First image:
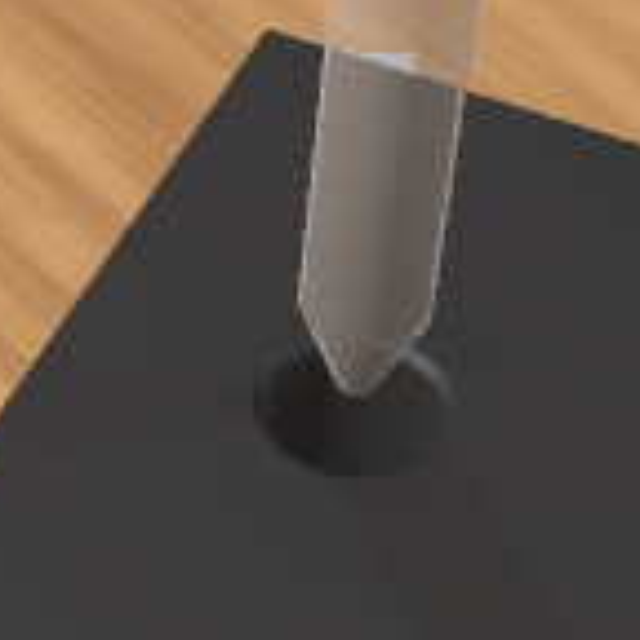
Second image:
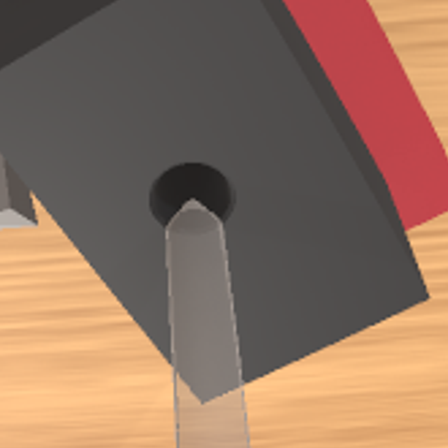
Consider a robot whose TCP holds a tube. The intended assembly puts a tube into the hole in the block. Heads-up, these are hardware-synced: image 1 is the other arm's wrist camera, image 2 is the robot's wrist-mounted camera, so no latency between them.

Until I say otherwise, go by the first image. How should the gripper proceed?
It's lined up and straight, so push it straight in.
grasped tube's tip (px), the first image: [354, 386]
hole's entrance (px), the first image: [355, 404]
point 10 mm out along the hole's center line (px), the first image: [370, 290]
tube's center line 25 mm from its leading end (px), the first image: [393, 82]
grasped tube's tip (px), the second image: [192, 205]
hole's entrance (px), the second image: [192, 198]
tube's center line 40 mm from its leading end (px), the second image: [208, 386]
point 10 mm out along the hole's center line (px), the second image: [195, 236]
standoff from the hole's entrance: 1.6 mm
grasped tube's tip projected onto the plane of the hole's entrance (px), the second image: [191, 199]
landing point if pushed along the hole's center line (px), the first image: [352, 404]

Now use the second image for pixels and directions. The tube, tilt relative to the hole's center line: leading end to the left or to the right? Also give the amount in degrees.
0°

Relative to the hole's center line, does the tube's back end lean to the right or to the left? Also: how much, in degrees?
0°
